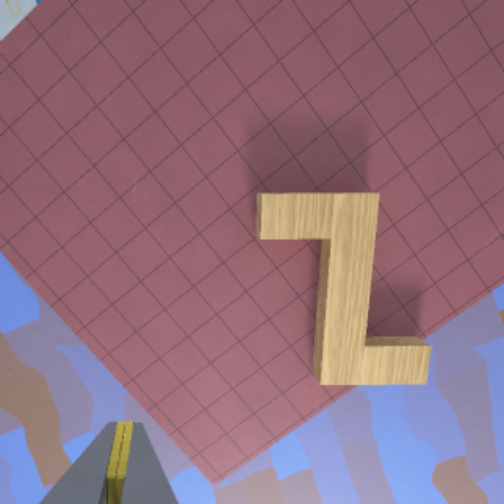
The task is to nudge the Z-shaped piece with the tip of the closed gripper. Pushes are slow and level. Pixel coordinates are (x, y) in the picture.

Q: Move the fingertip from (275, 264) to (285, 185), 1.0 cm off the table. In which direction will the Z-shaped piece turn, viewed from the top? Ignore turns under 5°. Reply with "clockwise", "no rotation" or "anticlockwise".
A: clockwise
